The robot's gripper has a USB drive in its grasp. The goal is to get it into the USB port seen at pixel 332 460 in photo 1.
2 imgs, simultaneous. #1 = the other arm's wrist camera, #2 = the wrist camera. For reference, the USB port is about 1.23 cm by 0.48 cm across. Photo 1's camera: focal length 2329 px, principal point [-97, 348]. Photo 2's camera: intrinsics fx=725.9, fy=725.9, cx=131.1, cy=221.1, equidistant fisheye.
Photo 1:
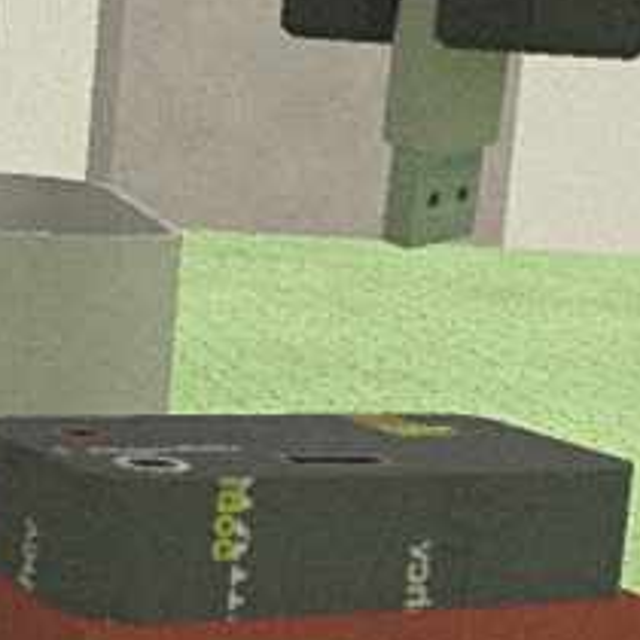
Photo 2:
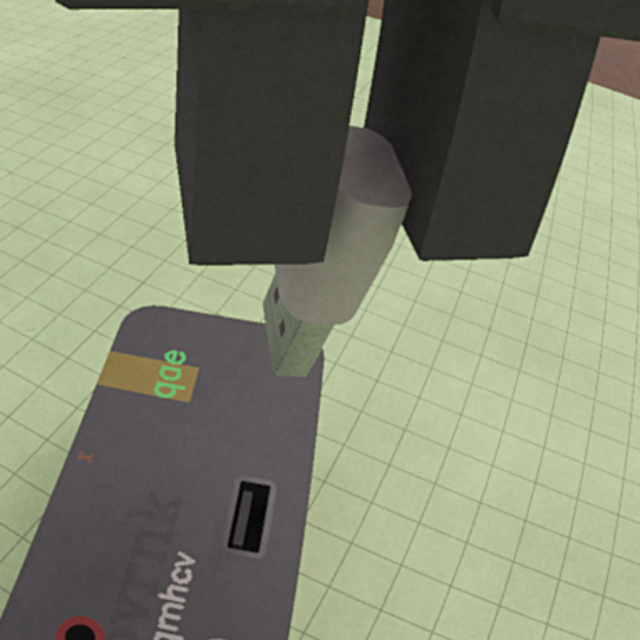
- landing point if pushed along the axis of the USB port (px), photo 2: [258, 458]
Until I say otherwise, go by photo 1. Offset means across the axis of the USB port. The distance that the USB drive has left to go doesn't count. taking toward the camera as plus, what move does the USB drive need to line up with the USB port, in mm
+6.5 mm
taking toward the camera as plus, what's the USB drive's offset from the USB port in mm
-6.5 mm
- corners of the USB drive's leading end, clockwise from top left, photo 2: [261, 303], [292, 305], [305, 378], [272, 376]
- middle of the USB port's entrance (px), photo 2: [249, 516]
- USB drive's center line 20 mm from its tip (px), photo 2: [333, 232]
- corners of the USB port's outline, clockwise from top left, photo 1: [278, 456], [364, 455], [387, 463], [300, 465]
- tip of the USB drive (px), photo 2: [283, 339]
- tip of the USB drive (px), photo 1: [427, 238]
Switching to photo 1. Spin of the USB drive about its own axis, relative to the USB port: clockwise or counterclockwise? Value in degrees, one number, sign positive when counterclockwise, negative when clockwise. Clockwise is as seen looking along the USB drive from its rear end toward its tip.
+16
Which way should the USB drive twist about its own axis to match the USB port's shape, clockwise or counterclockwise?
clockwise
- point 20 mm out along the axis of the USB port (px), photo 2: [268, 436]
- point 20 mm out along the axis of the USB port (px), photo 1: [348, 295]
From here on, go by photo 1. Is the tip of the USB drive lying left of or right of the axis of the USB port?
right
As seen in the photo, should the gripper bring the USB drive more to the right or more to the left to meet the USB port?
It should bring it more to the left.
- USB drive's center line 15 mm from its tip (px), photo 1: [442, 117]
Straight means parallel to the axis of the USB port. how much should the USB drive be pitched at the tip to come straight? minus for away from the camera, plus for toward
+11°
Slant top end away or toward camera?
away
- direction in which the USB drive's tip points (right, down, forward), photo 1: [-0.04, 0.94, 0.34]
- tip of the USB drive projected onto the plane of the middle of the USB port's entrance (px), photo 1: [405, 458]
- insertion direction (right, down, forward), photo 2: [0.00, 0.81, 0.59]
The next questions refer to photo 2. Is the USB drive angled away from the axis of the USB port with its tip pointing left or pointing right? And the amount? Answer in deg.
10° left
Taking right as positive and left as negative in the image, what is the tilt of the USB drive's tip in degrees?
-10°
